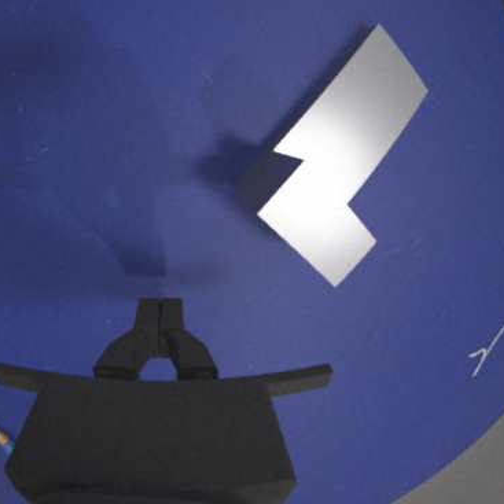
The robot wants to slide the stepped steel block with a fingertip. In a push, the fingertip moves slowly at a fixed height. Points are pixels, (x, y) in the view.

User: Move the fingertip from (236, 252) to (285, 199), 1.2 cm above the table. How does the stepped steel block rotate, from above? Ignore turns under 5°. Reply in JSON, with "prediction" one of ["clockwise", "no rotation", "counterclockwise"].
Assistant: {"prediction": "no rotation"}
